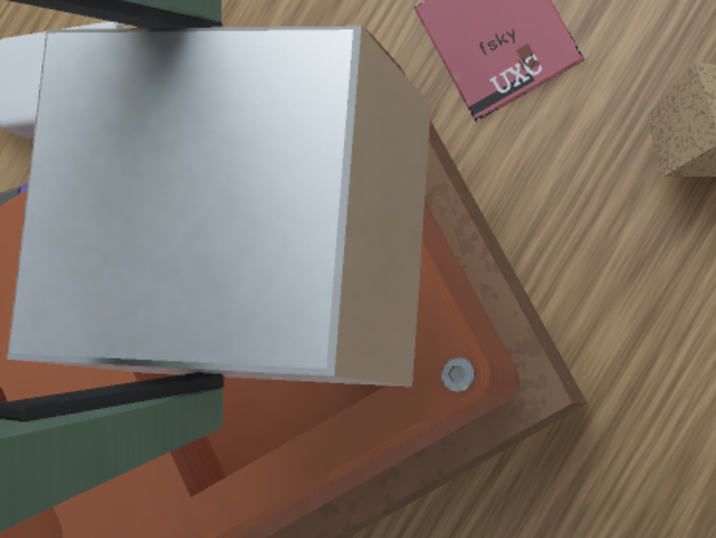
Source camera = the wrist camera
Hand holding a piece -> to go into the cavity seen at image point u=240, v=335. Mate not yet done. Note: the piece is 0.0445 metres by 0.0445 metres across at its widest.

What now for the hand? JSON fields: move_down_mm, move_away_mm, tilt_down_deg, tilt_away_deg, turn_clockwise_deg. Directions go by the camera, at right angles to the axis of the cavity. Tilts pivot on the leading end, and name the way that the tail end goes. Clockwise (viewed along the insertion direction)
{"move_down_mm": 18.3, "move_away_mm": 19.6, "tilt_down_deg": 1, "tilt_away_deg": -1, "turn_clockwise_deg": -32}
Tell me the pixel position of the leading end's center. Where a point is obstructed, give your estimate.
(288, 240)
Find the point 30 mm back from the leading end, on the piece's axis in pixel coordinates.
(207, 204)
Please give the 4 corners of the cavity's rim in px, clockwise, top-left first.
(96, 292), (288, 177), (393, 381), (190, 497)
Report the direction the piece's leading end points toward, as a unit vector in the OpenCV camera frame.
[0.19, 0.16, 0.97]
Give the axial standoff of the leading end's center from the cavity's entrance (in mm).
37.3 mm
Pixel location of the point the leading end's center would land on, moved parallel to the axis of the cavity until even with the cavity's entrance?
(358, 268)
